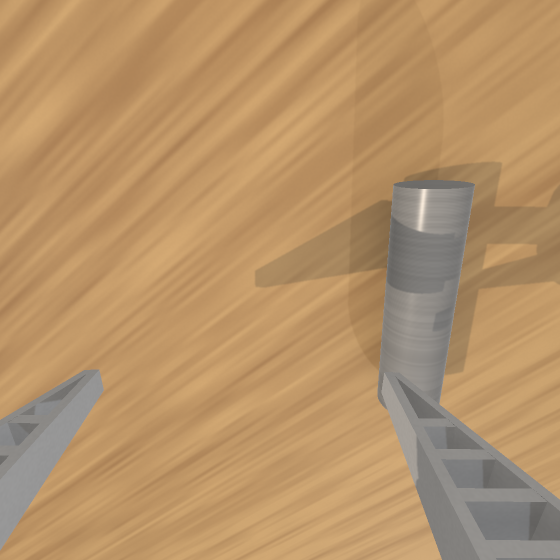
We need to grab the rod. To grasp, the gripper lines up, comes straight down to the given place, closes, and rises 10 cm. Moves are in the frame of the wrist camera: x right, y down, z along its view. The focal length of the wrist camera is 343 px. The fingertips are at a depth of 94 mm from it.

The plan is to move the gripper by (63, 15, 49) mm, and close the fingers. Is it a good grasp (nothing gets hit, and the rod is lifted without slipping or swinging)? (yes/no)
yes
